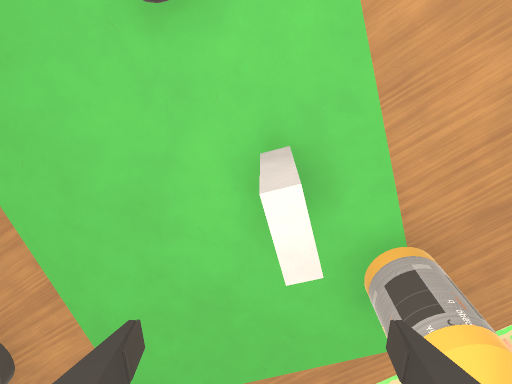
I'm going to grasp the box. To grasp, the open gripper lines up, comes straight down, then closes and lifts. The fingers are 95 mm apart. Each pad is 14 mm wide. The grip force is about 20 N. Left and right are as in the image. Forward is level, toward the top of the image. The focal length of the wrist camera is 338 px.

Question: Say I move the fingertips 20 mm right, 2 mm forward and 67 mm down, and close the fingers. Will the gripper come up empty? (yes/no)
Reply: yes
